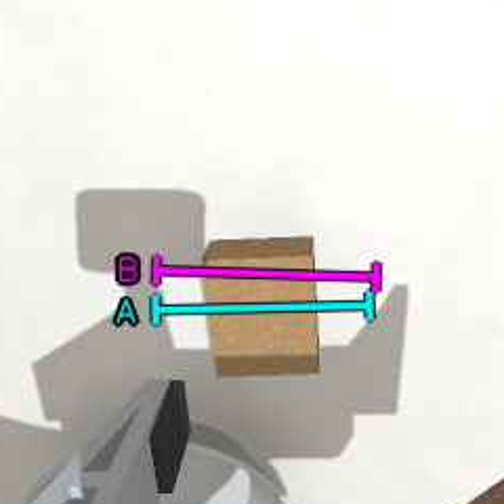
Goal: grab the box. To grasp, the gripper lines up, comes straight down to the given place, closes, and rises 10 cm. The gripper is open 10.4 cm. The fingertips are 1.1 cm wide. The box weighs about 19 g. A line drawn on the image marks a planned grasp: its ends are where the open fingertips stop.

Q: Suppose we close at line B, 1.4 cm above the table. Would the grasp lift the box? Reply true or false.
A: true
